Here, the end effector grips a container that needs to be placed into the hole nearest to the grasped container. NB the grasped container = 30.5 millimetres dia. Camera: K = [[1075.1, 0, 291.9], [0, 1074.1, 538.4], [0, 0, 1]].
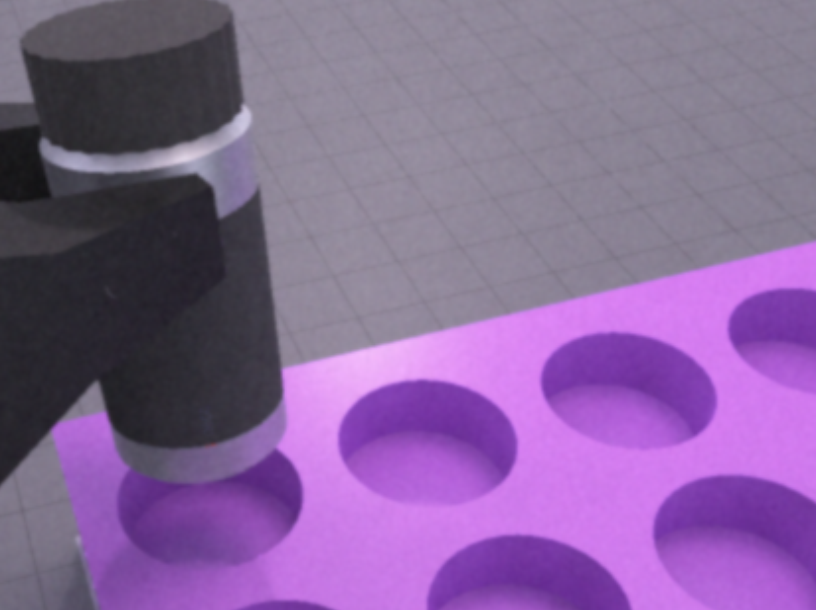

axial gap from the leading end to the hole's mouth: 1.52 cm
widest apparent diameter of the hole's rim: 187 px
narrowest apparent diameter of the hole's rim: 138 px
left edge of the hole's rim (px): (116, 506)
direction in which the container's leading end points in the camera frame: [0.10, 0.75, 0.65]
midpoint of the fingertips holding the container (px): (169, 182)
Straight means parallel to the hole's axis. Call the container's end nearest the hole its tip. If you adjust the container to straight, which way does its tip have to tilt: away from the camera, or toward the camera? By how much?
Away from the camera, 10 degrees
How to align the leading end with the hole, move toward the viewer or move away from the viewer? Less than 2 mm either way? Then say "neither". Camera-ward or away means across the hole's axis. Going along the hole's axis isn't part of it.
neither
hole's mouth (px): (210, 496)
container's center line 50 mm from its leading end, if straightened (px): (173, 184)
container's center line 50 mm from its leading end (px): (150, 157)
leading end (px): (202, 437)
